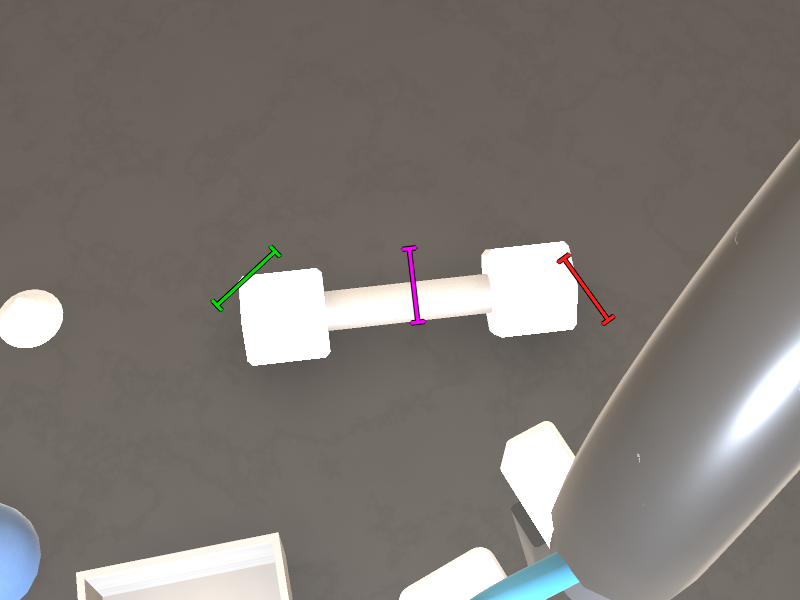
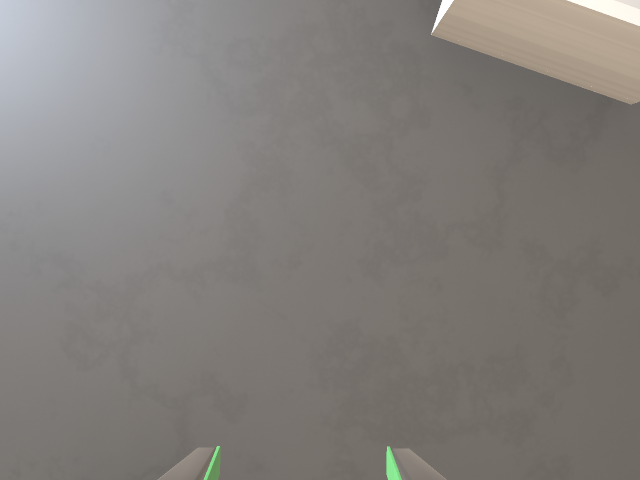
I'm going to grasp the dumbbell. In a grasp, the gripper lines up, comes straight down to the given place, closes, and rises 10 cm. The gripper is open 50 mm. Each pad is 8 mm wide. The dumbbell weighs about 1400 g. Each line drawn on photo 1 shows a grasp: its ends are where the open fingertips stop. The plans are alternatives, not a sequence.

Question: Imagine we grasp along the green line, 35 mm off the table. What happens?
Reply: It slips out as the fingers close.

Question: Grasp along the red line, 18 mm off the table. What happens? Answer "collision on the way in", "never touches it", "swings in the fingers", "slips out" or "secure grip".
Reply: collision on the way in
